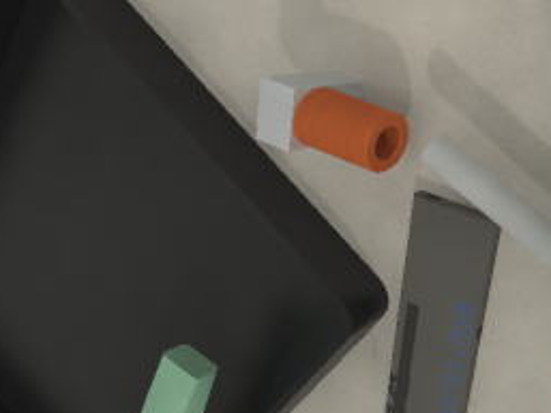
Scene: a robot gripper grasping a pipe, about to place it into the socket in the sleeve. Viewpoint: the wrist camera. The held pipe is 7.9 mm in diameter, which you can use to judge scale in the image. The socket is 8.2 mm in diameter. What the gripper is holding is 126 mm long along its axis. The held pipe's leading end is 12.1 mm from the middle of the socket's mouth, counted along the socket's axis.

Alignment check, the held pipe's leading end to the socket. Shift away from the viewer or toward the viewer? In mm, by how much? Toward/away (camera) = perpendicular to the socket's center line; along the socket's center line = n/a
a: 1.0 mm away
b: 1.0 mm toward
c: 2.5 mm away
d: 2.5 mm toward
c
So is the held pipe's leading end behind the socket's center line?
no
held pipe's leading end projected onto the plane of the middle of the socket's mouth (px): (387, 130)
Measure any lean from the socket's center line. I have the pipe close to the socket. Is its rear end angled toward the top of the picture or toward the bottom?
Bottom
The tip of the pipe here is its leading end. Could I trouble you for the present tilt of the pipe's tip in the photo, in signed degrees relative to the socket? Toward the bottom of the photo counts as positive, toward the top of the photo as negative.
-19°
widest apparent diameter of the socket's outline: 36 px
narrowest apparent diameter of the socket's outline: 22 px
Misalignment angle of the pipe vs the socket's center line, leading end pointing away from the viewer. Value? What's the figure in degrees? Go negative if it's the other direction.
-12
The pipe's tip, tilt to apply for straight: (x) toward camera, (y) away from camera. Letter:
y
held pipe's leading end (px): (433, 147)
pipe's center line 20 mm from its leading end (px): (504, 205)
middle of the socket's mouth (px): (388, 143)
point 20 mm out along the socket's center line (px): (465, 173)
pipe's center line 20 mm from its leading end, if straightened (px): (514, 178)
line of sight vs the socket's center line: 56 degrees
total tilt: 22 degrees
